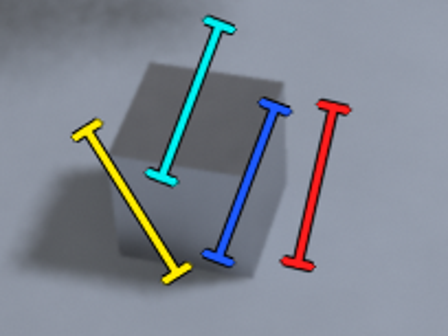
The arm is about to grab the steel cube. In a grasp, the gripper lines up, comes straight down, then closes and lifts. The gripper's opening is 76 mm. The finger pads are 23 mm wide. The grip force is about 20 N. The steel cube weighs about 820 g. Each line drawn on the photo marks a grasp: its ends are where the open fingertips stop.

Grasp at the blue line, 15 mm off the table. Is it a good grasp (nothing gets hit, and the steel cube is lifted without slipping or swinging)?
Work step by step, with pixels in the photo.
Open fingertips: (218, 258) and (275, 106)
Way in: clear.
The fingers overlap it by 32 mm from their tips.
Width at the pads: 47 mm
Once gripped, the pads press on it head-on.
Weight: about 820 g
Center of mass: (201, 169), 17 mm horizontally from the middle of where it's gripped
The pads can hold that.
Answer: Yes
